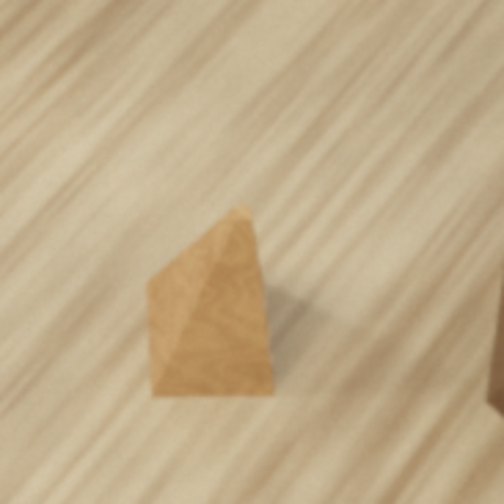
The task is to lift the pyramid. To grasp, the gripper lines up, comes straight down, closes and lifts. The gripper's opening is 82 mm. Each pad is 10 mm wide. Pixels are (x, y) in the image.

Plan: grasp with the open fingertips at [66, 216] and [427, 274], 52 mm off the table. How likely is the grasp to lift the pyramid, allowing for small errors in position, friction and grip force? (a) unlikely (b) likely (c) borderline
b
